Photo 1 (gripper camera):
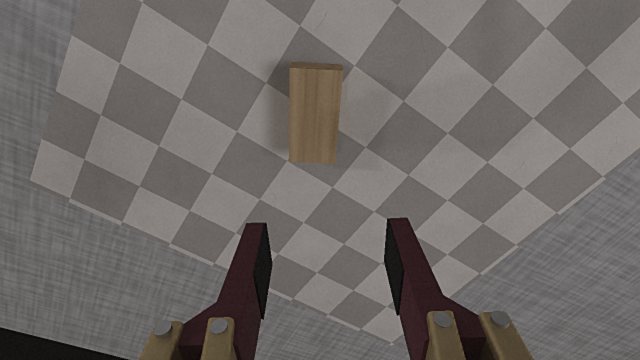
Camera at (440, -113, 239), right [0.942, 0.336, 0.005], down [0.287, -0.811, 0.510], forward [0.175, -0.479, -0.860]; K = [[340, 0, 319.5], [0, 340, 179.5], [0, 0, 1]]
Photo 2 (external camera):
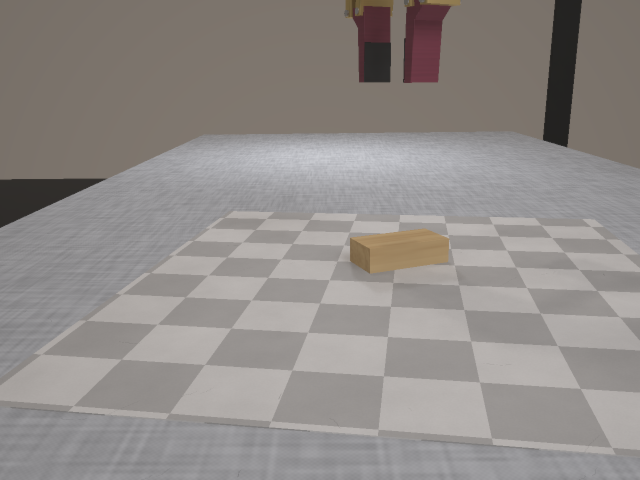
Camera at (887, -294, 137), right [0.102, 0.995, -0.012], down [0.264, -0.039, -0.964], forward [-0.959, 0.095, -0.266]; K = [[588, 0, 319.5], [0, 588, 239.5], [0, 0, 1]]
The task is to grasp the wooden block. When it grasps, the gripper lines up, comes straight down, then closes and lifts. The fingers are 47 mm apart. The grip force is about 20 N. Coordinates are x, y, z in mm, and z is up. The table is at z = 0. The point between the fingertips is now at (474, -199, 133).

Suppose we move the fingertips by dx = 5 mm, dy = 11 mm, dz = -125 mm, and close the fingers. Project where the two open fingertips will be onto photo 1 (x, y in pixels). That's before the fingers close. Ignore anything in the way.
(302, 117) and (368, 114)

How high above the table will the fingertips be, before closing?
7 mm

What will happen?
A finger hits the wooden block on the way in.

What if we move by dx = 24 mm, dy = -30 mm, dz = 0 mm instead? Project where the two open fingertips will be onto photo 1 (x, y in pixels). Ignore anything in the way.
(303, 304) and (405, 301)

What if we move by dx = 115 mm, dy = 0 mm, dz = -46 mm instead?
(469, 240) and (550, 237)

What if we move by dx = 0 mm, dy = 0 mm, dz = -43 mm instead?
(279, 188) and (371, 185)

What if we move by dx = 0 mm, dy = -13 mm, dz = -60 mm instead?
(276, 191) and (357, 188)

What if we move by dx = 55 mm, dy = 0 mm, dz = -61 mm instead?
(372, 197) and (451, 195)

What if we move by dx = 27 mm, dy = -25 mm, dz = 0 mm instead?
(311, 298) and (415, 295)

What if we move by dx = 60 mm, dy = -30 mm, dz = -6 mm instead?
(371, 310) and (467, 307)

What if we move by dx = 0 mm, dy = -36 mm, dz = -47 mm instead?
(263, 234) and (344, 231)
